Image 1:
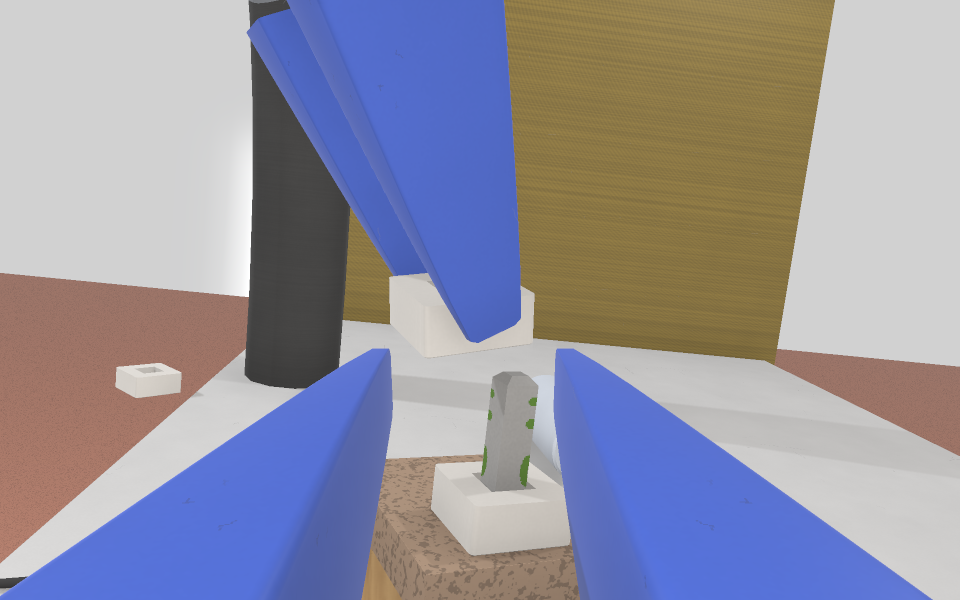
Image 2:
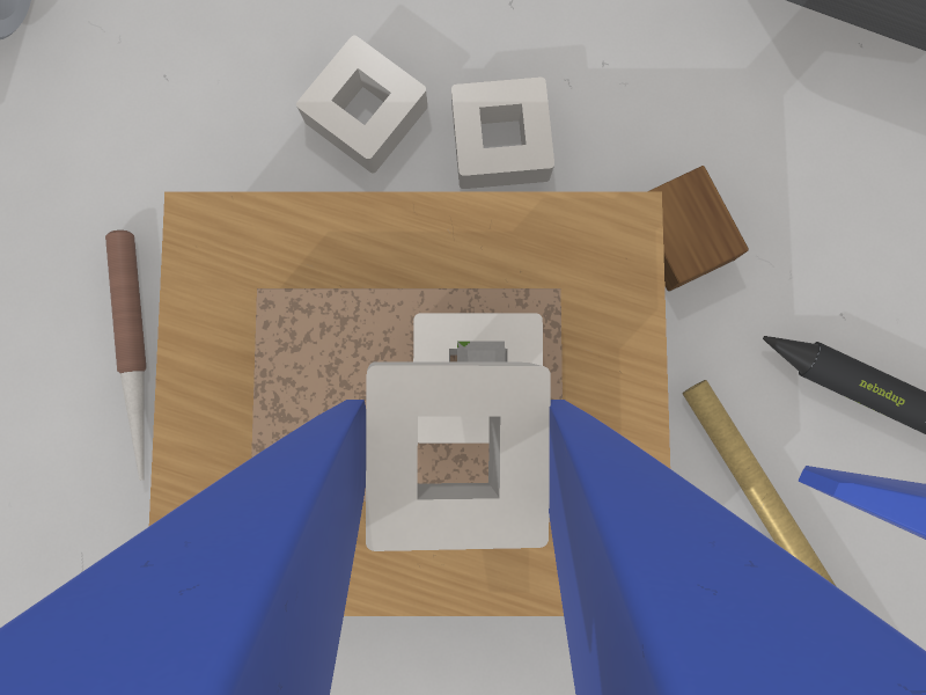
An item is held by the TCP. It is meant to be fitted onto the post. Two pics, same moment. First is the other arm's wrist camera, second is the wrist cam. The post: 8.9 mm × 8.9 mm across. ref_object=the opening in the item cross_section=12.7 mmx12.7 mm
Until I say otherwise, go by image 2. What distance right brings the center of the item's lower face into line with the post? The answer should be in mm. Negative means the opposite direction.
+5.3
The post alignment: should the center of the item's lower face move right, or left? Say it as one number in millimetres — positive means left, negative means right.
-5.3
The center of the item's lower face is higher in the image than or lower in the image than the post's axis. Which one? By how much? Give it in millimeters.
14.8 mm lower
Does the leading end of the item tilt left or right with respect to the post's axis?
Left
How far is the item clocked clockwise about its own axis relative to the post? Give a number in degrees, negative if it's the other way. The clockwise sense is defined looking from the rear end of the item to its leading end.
0
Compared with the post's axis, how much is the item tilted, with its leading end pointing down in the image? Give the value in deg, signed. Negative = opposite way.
-9
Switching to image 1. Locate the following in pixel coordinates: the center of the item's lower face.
(459, 333)
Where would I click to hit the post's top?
(516, 373)
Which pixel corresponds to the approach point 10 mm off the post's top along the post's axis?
(520, 335)
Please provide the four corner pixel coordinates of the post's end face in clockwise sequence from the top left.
(503, 371), (520, 371), (529, 376), (512, 376)
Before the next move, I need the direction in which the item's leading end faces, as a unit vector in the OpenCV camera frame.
[-0.02, 0.96, 0.29]
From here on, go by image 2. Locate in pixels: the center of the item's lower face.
(451, 445)
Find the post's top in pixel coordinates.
(481, 363)
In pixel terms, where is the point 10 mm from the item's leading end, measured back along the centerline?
(457, 455)
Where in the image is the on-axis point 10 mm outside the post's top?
(482, 357)
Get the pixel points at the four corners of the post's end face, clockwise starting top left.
(467, 350), (494, 350), (494, 377), (467, 377)
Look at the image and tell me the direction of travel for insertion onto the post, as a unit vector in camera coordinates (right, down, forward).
[0.00, 0.12, 0.99]
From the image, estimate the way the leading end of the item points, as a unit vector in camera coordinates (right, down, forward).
[-0.10, -0.03, 0.99]
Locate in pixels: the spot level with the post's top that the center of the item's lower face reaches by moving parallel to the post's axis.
(452, 445)
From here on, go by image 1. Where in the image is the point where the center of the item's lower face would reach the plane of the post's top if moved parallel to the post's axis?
(455, 368)
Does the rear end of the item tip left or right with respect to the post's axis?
Left
